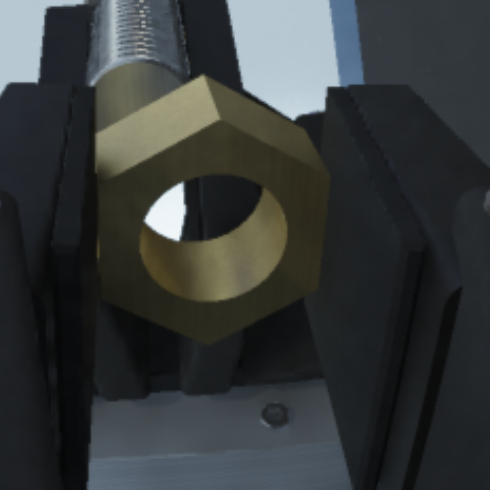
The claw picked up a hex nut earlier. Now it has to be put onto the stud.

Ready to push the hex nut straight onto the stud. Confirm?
Not yet. Tilt the hex nut's rear end 4 degrees left, pivoting on its leading end. Shift the hex nut 5.4 mm left and 2.7 mm towards the camera. Then slide it straight on.
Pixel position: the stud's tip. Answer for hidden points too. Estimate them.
(138, 111)
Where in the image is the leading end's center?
(198, 184)
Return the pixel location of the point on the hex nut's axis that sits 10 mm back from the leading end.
(213, 238)
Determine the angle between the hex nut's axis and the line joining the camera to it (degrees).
28
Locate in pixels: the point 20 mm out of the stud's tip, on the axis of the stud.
(139, 206)
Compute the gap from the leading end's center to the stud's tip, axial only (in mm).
11.9
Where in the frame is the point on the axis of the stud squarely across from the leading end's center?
(139, 163)
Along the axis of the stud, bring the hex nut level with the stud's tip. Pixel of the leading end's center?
(191, 130)
